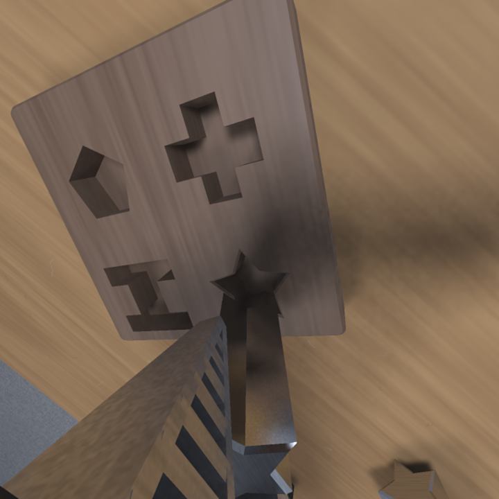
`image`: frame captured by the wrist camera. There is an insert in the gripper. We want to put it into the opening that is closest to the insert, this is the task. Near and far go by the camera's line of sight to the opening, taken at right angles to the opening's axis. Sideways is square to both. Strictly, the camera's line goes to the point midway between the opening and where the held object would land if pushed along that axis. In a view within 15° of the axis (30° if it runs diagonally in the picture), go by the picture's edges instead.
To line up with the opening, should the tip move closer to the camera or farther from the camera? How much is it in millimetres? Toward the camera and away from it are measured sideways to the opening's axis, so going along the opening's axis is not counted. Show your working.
Tip at [240, 325], opening at [250, 289]
Gap along the axis ≈ 17.5 mm
Pushed straight in, it lands at [251, 302]
Its miss has a component of 11.4 px farther from the camera
Scale that way ≈ 1.72 px/mm
Offset = 11.4 / 1.72 = 6.6 mm
Answer: closer, 6.6 mm

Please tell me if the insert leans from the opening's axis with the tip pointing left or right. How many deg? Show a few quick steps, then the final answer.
Tip at [240, 325]
50 mm back along its center line: [234, 459]
If it were straight, that would be at [182, 447]
The difference has a component of 52.2 px right
At about 3.95 px/mm, that's 52.2 / 3.95 = 13.2 mm
Its rear end leans asin(13.2 / 50) = 15° that way, so its tip points left
Answer: left, 15°

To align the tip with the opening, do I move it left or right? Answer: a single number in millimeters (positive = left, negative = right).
2.7

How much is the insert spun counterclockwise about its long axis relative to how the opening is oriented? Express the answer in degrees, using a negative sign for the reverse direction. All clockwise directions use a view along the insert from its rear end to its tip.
4

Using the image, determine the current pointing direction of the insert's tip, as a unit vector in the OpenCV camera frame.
[0.00, -0.43, 0.90]

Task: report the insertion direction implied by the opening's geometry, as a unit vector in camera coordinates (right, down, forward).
[0.27, -0.38, 0.88]

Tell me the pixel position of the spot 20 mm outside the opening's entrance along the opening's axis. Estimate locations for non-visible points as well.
[237, 314]
